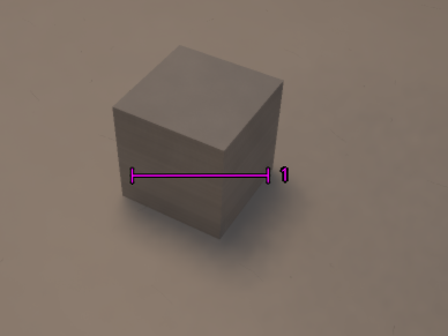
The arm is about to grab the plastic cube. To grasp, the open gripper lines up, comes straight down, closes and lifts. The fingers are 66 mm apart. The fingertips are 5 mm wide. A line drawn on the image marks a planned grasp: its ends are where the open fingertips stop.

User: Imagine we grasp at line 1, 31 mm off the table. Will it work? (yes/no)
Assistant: no
